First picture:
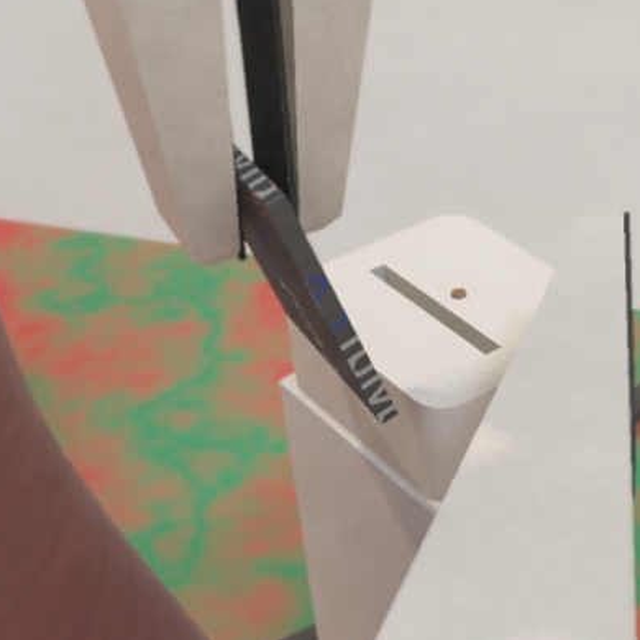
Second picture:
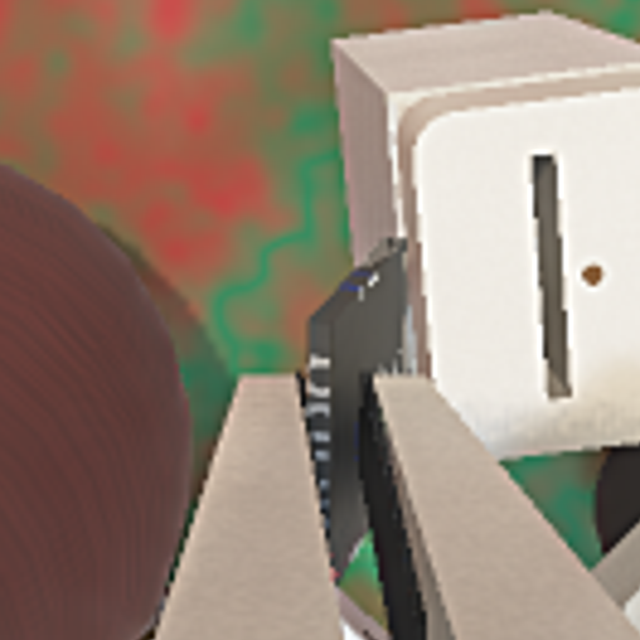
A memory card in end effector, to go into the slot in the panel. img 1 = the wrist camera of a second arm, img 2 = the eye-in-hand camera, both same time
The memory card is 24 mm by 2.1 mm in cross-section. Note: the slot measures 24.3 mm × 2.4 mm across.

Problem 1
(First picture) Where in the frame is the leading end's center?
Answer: [340, 363]
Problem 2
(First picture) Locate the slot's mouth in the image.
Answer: [432, 307]
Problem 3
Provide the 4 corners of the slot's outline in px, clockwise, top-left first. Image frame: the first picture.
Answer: [367, 270], [383, 263], [502, 347], [485, 355]
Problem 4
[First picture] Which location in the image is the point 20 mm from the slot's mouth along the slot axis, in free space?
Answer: [421, 163]
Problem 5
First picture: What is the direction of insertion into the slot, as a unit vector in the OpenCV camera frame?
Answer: [-0.01, 0.85, 0.53]
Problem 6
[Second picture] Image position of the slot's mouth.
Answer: [551, 279]
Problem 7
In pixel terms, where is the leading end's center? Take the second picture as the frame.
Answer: [391, 358]
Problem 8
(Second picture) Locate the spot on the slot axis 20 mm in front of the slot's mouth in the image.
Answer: [598, 329]
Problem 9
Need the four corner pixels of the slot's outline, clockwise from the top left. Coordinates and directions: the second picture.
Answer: [530, 156], [555, 153], [571, 397], [547, 400]
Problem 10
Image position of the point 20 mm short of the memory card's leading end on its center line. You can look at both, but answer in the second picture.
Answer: [348, 421]
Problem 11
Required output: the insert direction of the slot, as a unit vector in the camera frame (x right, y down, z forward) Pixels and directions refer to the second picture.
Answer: [-0.01, -0.29, 0.96]
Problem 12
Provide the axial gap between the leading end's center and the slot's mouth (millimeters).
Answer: 2.5
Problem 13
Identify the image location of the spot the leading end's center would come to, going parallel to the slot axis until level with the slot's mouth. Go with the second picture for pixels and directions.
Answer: [388, 352]
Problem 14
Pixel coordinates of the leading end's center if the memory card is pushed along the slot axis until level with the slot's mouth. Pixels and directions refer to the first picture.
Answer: [342, 381]
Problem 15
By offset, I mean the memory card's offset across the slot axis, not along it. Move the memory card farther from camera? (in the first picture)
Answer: Yes
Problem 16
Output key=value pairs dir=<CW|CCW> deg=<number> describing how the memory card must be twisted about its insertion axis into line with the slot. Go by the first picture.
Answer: dir=CCW deg=7
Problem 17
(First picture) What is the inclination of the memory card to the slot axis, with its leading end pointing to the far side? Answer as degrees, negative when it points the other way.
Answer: 9
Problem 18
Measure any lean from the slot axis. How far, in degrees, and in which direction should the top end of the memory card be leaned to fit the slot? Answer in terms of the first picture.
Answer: 15° to the right
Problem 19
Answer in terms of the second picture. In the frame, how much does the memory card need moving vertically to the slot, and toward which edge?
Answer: 7.3 mm, toward the top edge
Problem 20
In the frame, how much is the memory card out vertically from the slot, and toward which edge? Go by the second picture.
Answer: 7.3 mm, toward the bottom edge
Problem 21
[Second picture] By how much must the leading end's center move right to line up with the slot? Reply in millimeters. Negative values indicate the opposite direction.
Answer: 15.5
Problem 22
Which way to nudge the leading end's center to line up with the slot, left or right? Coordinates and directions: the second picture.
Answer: Right
